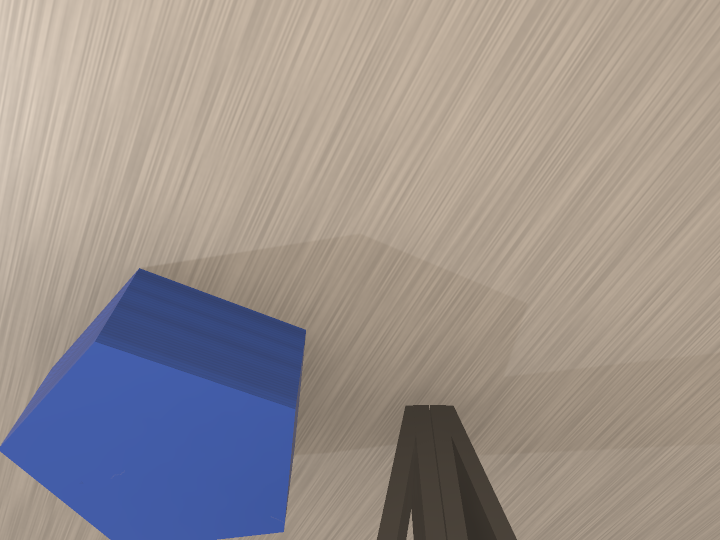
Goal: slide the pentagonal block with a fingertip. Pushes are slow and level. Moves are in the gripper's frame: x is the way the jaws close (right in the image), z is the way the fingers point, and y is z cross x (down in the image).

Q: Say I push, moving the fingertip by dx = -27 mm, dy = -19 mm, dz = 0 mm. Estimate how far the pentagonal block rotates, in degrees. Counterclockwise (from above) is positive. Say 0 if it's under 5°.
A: 18
